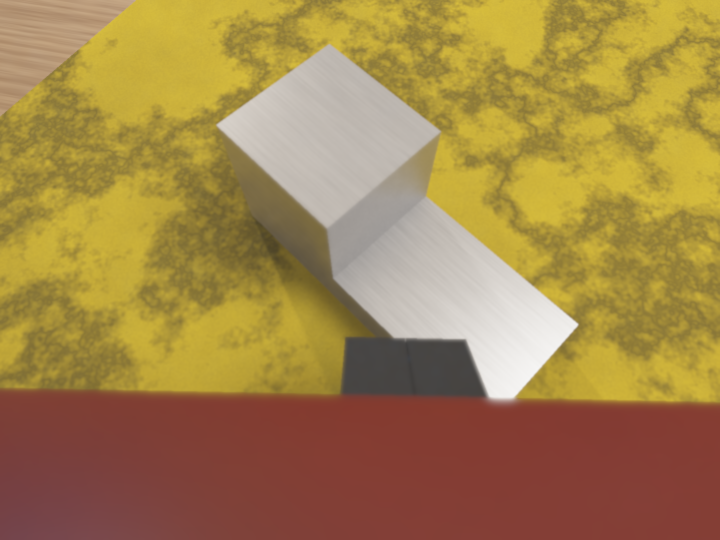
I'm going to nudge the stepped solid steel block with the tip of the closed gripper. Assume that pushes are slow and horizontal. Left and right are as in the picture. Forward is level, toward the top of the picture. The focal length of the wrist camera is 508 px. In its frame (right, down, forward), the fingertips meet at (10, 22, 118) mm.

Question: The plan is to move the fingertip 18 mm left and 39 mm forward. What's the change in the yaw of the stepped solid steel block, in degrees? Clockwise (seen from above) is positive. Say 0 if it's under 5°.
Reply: 15

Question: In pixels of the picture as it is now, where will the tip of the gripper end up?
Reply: (330, 216)

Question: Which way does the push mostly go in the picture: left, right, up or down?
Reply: up

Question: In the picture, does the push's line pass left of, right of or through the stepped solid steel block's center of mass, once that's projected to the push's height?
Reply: Left of it

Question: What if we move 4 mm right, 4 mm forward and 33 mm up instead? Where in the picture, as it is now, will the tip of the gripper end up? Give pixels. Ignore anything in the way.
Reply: (438, 302)

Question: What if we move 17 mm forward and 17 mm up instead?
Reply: (408, 264)

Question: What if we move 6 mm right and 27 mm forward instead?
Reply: (424, 256)

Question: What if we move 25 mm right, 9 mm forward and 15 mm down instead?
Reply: (491, 343)
